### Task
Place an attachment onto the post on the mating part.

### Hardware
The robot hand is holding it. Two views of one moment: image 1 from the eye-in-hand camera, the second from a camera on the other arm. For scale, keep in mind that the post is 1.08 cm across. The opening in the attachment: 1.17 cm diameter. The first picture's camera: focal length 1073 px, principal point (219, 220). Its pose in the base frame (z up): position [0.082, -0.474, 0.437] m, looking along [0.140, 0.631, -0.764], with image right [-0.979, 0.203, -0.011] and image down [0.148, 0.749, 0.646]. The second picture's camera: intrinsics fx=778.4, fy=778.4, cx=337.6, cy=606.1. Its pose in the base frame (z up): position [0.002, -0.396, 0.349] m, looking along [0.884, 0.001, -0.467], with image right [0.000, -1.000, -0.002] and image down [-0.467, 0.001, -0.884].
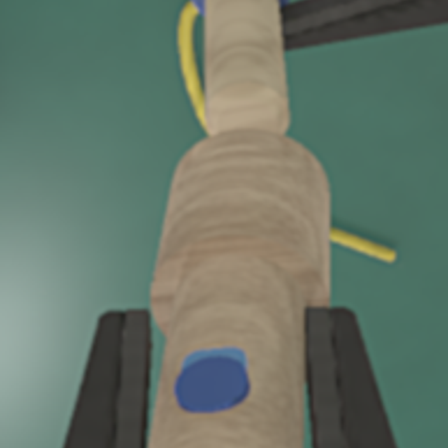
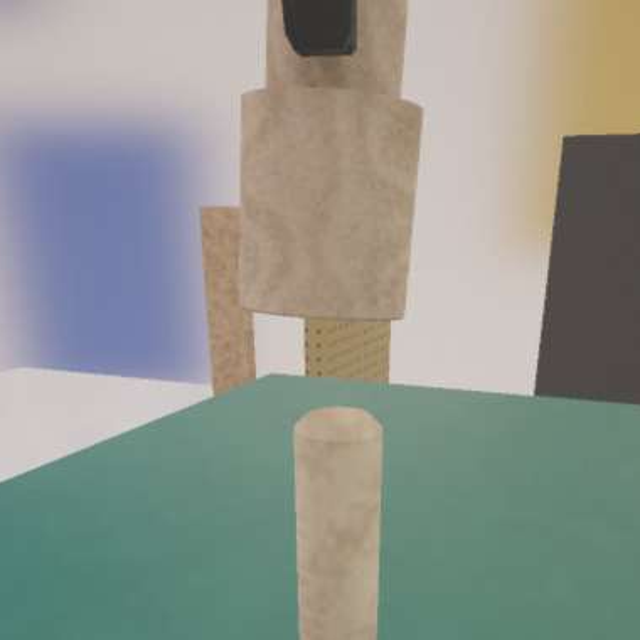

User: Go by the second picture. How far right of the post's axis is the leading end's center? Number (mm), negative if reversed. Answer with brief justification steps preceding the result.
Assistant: Leading end at (322, 312), post at (338, 415)
Gap along the axis ≈ 11.7 mm
Pushed straight on, it lands at (323, 414)
Its miss has a component of 14.9 px left
Scale that way ≈ 8.26 px/mm
Offset = 14.9 / 8.26 = 1.8 mm
Answer: -1.8
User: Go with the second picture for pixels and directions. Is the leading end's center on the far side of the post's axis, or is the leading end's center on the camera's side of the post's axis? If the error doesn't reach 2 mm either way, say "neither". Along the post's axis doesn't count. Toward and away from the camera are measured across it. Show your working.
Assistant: The second picture: leading end at (322, 312), post at (338, 415)
The first picture: leading end at (250, 193), post at (247, 125)
Let g be the gap along the axis, d the offset away from the second picture's camera, and s the offset to the right in the second picture
s ≈ -1.8 mm
In the second picture it looks 11.3 mm out along the axis: 0.97 g + 0.26 d = 11.3
In the first picture it looks 0.0 mm across the axis (right is positive): -0.99 d - 0.16 s = 0.0
Solving: g = 11.6 mm, d = 0.3 mm
Answer: neither
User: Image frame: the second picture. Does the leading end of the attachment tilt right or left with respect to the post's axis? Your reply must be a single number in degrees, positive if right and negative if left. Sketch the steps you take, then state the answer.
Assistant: Leading end at (322, 312)
20 mm back along its center line: (332, 106)
If it were straight, that would be at (320, 104)
The difference has a component of 12.2 px right
At about 9.77 px/mm, that's 12.2 / 9.77 = 1.2 mm
Its tail end leans asin(1.2 / 20) = 3° that way, so its leading end points left
Answer: -3
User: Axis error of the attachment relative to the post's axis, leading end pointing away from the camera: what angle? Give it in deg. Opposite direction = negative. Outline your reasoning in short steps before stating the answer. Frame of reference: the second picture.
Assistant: If it were straight, the attachment would be seen about 82° from end-on
It's seen about 86° from end-on
Its tail end leans 86 - 82 = 4° away from the camera, so its leading end points towards the camera
Answer: -4
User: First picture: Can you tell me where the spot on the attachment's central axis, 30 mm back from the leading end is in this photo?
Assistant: (233, 373)
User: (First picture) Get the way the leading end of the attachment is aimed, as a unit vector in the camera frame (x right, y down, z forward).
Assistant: [0.08, -0.60, 0.79]
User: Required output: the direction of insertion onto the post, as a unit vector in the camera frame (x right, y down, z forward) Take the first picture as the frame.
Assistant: [-0.01, -0.64, 0.77]
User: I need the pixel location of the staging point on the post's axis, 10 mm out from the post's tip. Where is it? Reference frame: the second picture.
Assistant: (338, 328)
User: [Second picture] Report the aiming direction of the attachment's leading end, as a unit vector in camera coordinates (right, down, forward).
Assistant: [-0.06, 0.91, 0.42]
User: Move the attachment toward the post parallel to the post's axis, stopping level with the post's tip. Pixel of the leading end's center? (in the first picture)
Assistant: (247, 137)
